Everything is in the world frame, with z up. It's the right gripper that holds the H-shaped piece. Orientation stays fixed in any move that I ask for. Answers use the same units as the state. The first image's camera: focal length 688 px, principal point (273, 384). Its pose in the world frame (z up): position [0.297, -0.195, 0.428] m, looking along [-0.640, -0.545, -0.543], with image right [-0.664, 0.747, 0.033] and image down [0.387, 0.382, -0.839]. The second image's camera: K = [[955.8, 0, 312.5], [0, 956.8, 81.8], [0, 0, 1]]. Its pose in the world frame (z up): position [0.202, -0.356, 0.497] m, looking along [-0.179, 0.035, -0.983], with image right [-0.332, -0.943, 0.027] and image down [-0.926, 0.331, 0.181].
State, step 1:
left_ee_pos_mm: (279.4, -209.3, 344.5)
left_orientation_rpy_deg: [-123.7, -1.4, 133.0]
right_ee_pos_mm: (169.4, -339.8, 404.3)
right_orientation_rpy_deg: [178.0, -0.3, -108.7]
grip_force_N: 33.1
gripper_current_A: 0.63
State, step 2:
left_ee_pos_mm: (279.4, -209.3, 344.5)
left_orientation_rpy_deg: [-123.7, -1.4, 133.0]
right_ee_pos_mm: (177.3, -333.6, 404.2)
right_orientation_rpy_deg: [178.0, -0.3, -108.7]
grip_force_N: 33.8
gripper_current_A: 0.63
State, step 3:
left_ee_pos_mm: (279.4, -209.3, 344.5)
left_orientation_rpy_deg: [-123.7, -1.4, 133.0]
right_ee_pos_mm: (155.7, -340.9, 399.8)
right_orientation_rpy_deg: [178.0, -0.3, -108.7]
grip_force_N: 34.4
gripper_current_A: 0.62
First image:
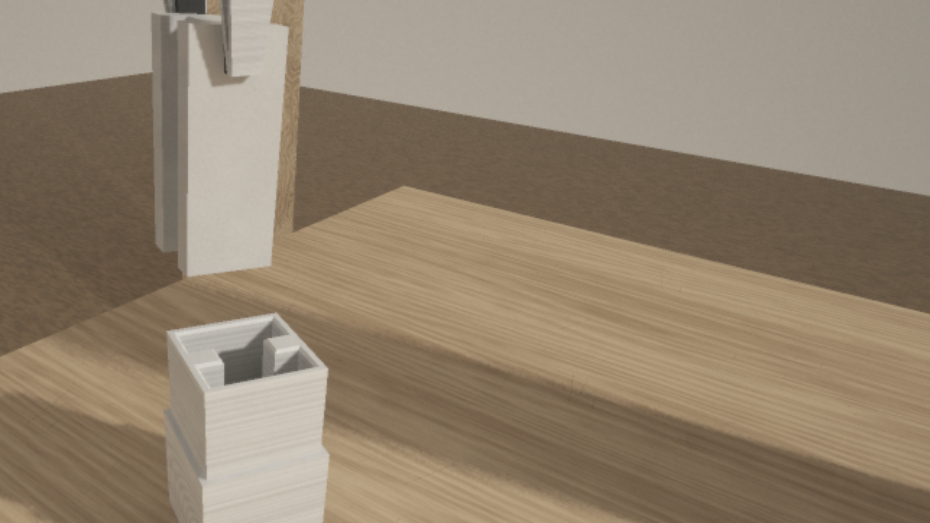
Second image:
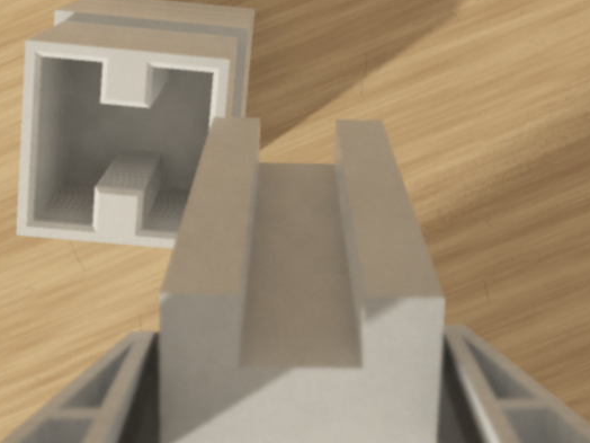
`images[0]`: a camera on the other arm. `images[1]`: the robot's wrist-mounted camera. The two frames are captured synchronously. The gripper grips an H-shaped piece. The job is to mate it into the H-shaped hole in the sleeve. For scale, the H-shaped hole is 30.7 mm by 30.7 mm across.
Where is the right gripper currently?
(155.7, -340.9, 399.8)
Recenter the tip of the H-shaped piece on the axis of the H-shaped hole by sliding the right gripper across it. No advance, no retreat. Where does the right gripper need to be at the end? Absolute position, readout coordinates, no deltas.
(170.3, -312.9, 399.8)
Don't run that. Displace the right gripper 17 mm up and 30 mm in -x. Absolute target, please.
(125.7, -340.9, 416.8)
